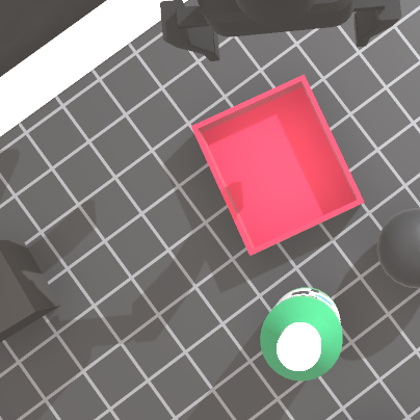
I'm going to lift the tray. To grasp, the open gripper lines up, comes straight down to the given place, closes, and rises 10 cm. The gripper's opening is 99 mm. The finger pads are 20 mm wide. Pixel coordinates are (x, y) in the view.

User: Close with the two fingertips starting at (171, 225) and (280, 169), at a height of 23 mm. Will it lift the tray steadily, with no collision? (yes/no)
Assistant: yes
